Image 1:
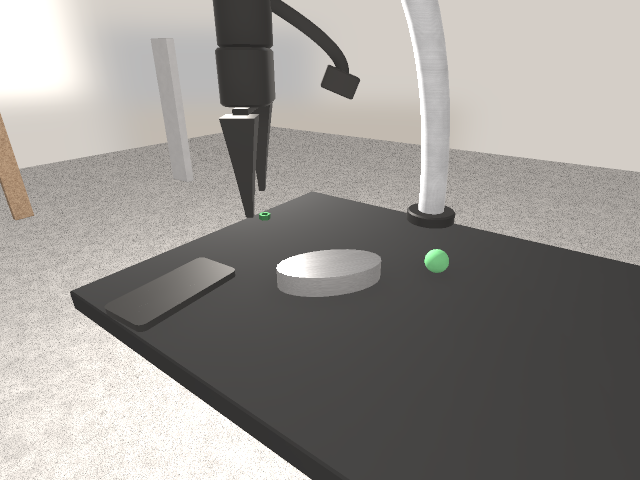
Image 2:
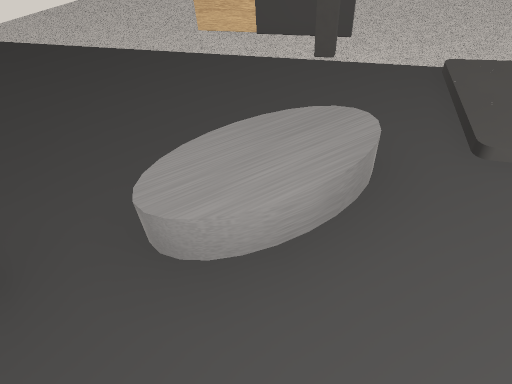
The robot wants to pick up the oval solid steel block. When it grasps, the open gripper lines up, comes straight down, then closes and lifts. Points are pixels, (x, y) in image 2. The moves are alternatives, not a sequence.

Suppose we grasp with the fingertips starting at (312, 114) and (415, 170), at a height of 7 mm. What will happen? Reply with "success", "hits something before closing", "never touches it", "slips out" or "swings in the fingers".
slips out

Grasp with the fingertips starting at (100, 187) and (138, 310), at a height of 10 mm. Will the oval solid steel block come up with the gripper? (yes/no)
no

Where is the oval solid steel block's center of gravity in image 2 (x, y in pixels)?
(268, 171)
